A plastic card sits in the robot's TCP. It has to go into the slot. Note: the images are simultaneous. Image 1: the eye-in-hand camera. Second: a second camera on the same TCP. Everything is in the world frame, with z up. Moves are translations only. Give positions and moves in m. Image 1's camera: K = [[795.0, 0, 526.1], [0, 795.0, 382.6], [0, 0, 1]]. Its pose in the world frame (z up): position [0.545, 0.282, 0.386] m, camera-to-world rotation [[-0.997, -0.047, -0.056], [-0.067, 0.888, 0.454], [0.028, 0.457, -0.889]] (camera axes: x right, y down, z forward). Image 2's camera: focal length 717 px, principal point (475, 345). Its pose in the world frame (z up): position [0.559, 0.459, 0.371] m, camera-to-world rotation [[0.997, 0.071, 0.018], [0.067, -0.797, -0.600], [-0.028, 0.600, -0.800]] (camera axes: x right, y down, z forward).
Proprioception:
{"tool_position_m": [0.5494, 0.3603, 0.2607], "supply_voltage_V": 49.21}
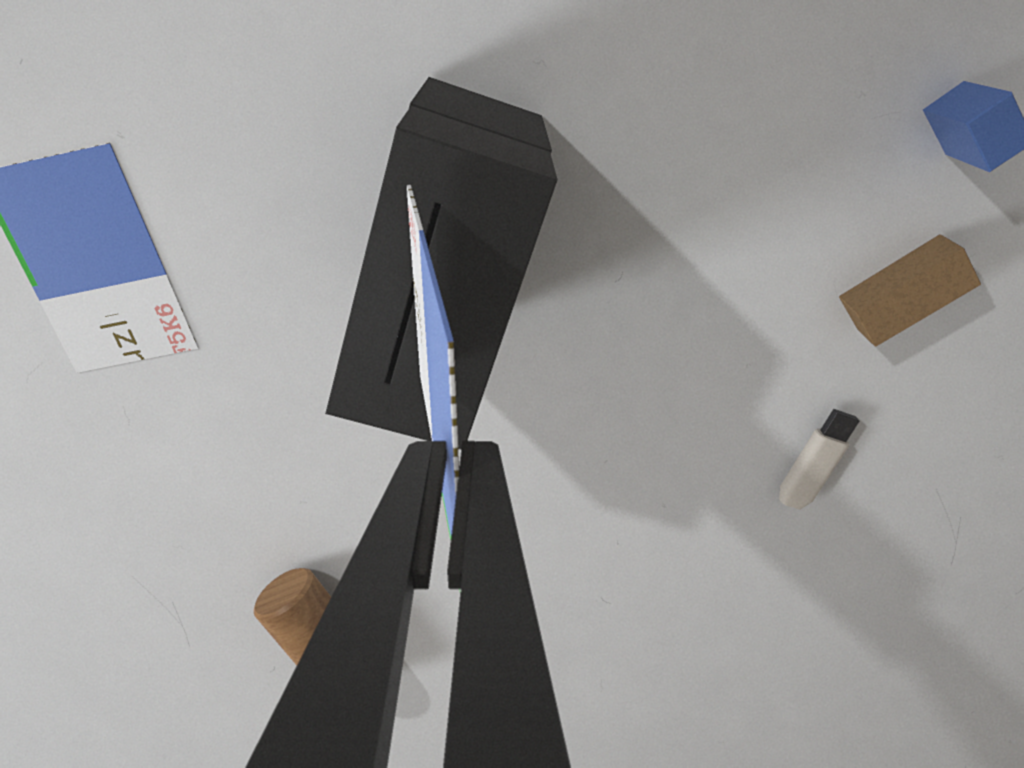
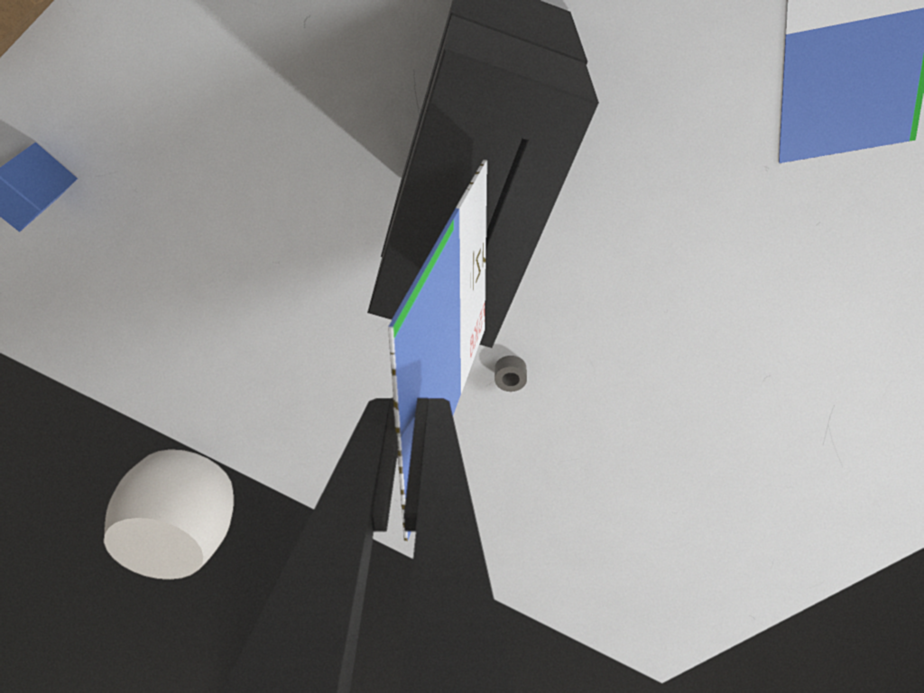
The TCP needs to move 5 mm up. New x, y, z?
[0.5494, 0.3603, 0.2657]
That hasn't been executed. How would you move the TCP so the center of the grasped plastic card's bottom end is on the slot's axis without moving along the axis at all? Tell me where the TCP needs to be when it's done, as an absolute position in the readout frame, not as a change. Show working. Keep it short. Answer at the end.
Now at [0.5494, 0.3603, 0.2607]
Move by [0.0017, 0.0055, 0.0000]
x: 0.5494 + 0.0017 = 0.5511
y: 0.3603 + 0.0055 = 0.3658
z: 0.2607 + 0.0000 = 0.2607
=> [0.5511, 0.3658, 0.2607]
